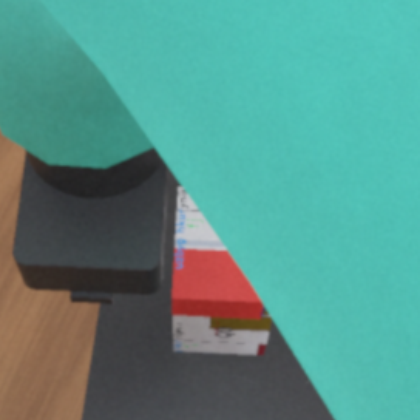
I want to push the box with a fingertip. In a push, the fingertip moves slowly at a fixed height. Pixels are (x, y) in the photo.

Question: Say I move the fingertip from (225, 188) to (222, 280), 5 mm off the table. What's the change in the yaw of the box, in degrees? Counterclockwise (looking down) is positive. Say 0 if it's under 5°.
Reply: 0

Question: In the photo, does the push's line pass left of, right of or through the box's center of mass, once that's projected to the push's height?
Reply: Through it

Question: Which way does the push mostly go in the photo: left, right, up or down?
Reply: down
